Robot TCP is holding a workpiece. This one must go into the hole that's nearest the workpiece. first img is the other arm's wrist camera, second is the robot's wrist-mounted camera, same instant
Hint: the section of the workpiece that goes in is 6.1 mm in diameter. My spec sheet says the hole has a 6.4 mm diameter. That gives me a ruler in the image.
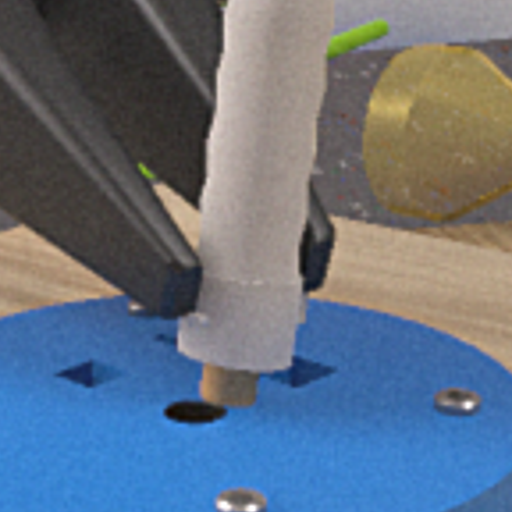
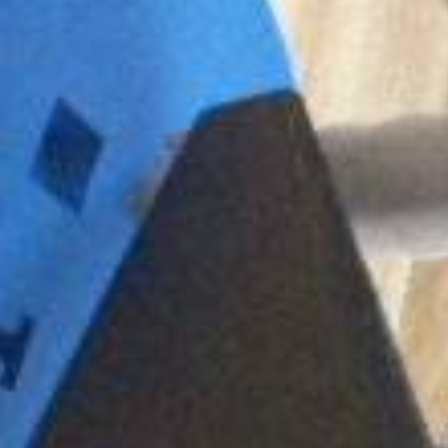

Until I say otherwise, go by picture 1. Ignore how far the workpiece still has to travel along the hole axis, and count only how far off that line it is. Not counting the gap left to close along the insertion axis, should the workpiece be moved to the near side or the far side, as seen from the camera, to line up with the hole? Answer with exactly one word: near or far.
near
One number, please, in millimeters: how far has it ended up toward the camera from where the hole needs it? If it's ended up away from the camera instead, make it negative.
-1.9 mm
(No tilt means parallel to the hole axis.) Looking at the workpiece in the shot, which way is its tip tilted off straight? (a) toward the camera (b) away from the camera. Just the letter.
a
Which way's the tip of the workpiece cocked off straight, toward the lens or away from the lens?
Toward
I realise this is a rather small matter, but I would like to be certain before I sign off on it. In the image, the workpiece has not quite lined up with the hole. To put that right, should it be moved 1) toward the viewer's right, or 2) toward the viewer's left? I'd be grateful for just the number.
2
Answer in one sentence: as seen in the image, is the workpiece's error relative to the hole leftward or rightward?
Its error is rightward.
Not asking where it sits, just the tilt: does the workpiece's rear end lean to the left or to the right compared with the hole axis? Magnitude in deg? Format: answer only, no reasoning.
Right, 9°
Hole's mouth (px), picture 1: (195, 411)
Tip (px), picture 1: (227, 398)
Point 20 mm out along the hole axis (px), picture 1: (187, 240)
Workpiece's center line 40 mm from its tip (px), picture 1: (275, 44)
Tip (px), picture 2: (152, 209)
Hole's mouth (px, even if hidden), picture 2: (161, 239)
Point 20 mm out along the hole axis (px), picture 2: (354, 255)
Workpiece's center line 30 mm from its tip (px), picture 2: (441, 183)
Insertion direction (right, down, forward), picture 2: [-0.89, -0.03, 0.46]
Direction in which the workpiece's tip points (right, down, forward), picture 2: [-0.81, 0.09, 0.58]
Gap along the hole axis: 0.7 mm
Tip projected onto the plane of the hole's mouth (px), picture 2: (146, 209)
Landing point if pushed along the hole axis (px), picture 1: (227, 404)
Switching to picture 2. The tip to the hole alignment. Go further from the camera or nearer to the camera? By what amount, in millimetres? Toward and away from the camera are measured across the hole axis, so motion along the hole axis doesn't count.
Further, 3.0 mm
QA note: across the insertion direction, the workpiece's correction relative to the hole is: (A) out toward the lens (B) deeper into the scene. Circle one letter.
B
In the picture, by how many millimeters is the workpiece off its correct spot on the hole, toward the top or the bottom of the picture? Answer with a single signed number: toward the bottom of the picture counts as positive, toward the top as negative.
-2.7 mm
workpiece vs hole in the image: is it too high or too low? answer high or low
high
